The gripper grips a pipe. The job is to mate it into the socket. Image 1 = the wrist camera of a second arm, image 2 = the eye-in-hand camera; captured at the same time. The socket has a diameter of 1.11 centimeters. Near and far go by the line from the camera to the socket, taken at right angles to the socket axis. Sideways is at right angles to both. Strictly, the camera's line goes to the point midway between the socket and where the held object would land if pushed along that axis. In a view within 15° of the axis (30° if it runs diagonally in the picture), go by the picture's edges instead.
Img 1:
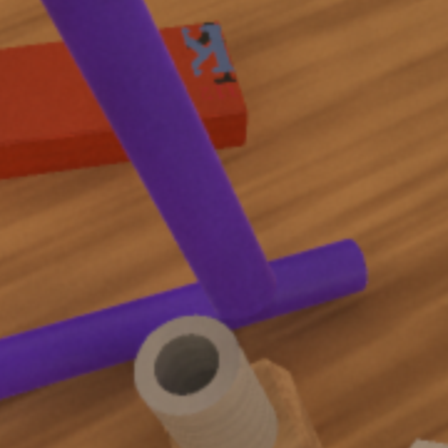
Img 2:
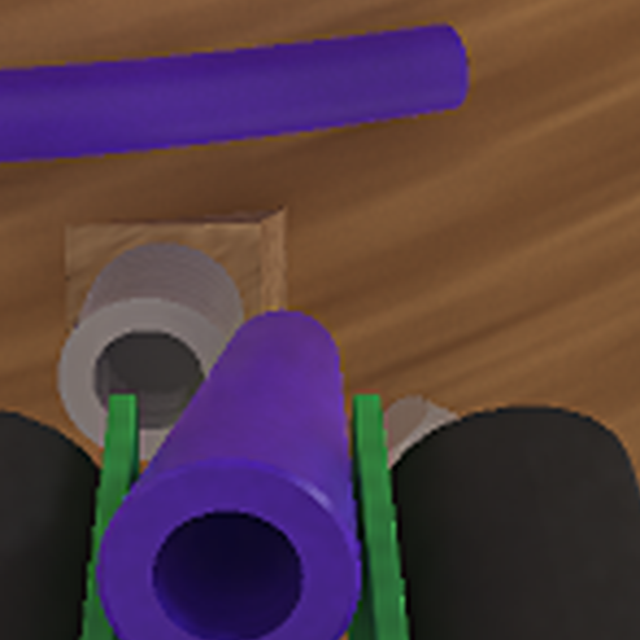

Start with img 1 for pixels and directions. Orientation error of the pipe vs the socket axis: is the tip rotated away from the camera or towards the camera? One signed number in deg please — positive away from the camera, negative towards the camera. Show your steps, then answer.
Tip at (243, 291)
50 mm back along its center line: (109, 32)
If it were straight, that would be at (138, 74)
The difference has a component of 56.5 px away from the camera
At about 6.09 px/mm, that's 56.5 / 6.09 = 9.3 mm
Its tail end leans asin(9.3 / 50) = 11° that way, so its tip points towards the camera
Answer: -11

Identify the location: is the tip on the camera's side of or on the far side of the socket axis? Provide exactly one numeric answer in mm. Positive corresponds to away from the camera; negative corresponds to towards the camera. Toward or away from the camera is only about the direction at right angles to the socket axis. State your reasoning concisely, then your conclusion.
Img 1: tip at (243, 291), socket at (186, 364)
Img 2: tip at (282, 363), socket at (148, 380)
Let g be the gap along the axis, d the offset away from img 1's camera, and s the offset to the right in img 1
s ≈ 13.5 mm
In img 1 it looks 4.7 mm out along the axis: 0.53 g + 0.84 d - 0.06 s = 4.7
In img 2 it looks -4.5 mm out along the axis: 0.3 g - 0.89 d - 0.34 s = -4.5
Solving: g = 6.9 mm, d = 2.2 mm
Answer: 2.2

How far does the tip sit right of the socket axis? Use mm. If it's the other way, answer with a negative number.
13.5

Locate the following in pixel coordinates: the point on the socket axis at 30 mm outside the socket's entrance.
(123, 266)

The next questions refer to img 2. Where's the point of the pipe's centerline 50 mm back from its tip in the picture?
(264, 433)

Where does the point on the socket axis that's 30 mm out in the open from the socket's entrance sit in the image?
(123, 478)

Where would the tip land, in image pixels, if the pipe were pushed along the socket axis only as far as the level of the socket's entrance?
(281, 344)

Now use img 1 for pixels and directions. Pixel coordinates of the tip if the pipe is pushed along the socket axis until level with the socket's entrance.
(253, 312)
